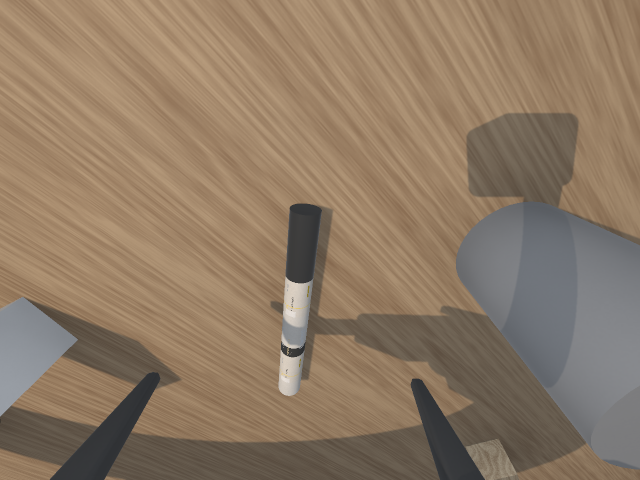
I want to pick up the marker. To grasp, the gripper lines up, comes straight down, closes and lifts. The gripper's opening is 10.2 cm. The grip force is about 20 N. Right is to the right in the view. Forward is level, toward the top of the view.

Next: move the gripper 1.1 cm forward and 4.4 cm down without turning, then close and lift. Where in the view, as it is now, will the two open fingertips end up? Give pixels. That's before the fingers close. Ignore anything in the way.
[198, 286] and [389, 292]

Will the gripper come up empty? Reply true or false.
true

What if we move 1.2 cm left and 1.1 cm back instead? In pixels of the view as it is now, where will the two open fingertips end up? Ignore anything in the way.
[139, 393] and [379, 398]

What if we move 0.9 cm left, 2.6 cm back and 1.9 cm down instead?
[176, 375] and [375, 380]

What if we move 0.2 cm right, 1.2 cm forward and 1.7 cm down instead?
[177, 323] and [408, 329]

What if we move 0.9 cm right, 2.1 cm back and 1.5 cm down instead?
[206, 374] and [413, 379]
